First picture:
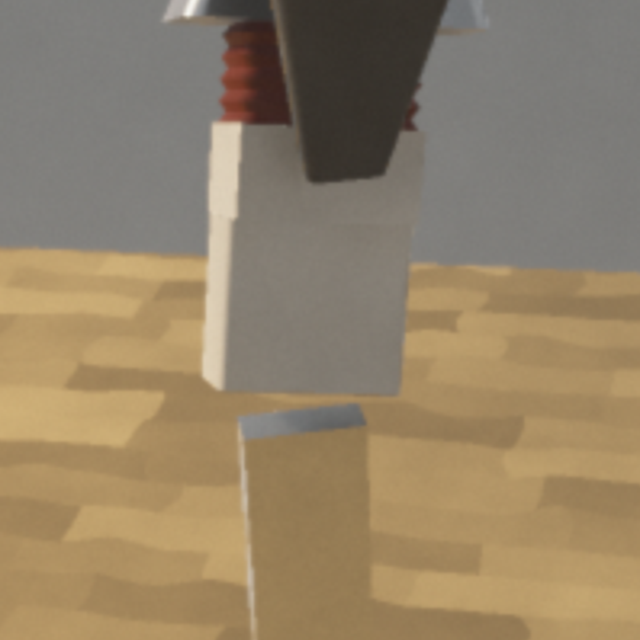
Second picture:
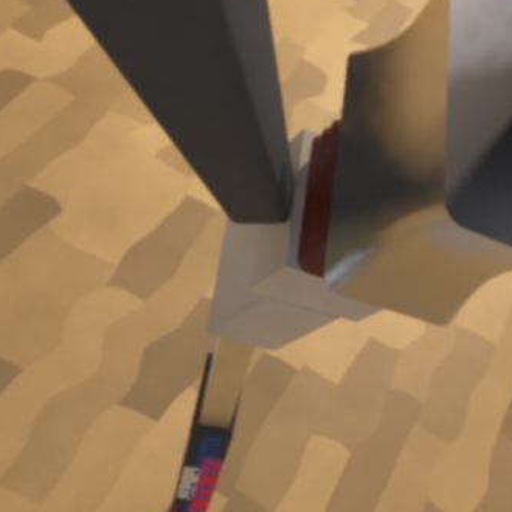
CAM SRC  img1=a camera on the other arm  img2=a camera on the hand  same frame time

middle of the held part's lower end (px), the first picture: (299, 387)
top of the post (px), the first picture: (301, 421)
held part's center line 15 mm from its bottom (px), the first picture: (307, 256)
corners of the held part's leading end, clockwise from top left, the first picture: (200, 377), (374, 381), (402, 397), (219, 393)
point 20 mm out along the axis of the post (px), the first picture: (294, 263)
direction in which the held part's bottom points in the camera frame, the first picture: [-0.04, 0.98, 0.18]
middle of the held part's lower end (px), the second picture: (251, 281)
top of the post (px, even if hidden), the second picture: (247, 296)
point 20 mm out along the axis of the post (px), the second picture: (267, 224)
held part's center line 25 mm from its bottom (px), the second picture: (333, 226)
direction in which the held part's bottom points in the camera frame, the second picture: [-0.60, 0.37, 0.71]
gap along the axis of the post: 4.5 mm
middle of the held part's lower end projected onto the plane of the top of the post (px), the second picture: (247, 295)
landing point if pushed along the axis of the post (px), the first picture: (300, 421)
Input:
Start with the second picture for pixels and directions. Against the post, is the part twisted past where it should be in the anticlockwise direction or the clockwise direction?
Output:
anticlockwise
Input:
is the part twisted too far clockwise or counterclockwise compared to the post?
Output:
counterclockwise
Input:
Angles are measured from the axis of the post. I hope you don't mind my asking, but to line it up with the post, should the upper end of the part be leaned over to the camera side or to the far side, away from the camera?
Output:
Far side
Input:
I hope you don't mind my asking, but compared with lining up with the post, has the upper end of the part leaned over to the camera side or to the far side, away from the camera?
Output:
Camera side
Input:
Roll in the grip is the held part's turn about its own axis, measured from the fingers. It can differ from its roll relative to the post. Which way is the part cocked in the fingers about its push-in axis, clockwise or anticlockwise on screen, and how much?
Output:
clockwise, 3°
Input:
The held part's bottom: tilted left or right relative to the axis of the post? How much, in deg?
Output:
left, 20 deg
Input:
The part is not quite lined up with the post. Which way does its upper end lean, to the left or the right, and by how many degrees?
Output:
To the right, 20°
